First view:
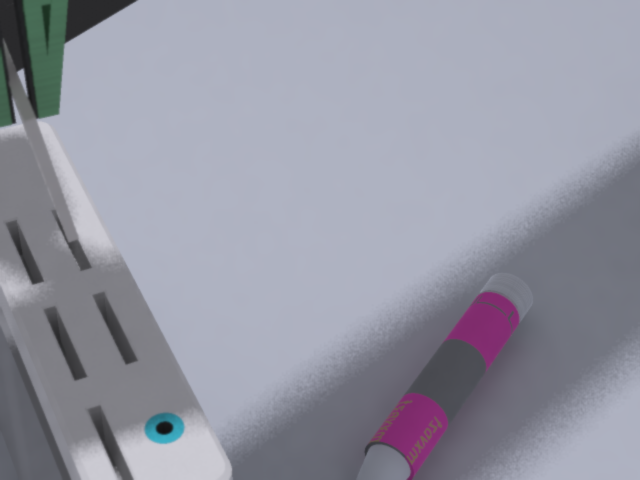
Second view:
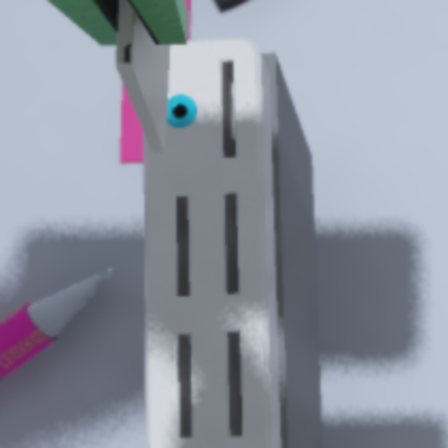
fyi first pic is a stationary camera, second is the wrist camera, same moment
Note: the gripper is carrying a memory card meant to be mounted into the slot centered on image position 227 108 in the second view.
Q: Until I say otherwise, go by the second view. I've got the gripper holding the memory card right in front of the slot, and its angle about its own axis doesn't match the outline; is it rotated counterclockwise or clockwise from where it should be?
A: It's rotated 2.6° clockwise from where it should be.
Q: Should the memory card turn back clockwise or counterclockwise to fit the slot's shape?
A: counterclockwise
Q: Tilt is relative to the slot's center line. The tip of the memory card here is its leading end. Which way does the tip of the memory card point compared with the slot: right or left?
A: Left
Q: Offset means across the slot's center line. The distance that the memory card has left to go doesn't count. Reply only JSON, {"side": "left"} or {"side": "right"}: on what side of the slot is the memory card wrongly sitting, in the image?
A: {"side": "right"}
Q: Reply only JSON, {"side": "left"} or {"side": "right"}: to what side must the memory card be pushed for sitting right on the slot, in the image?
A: {"side": "left"}
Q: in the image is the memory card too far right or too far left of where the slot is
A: too far right
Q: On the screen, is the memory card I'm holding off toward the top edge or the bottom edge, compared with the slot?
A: bottom
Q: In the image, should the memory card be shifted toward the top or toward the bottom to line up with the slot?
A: Toward the top
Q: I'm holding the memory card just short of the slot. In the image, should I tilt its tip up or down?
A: Up
